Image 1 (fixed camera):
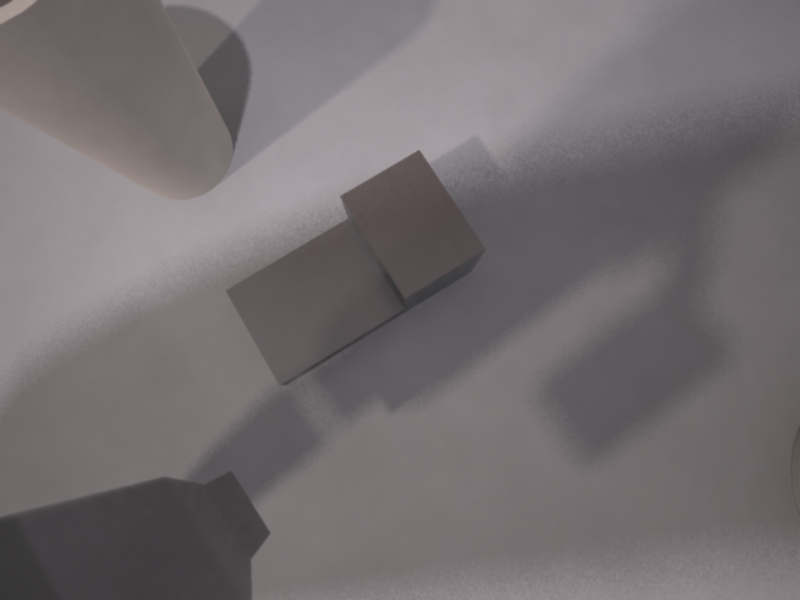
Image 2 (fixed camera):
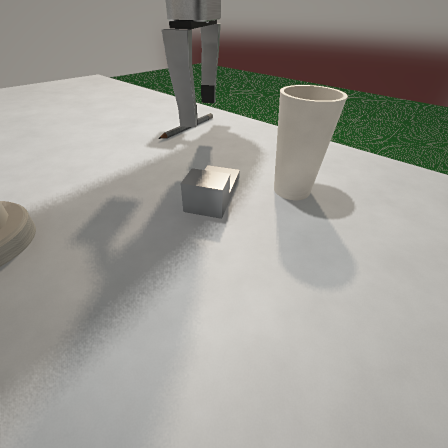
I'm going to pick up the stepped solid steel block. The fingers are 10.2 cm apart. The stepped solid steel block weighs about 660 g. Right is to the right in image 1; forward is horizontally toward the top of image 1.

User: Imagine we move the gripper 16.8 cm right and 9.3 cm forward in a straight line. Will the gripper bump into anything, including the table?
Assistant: No.
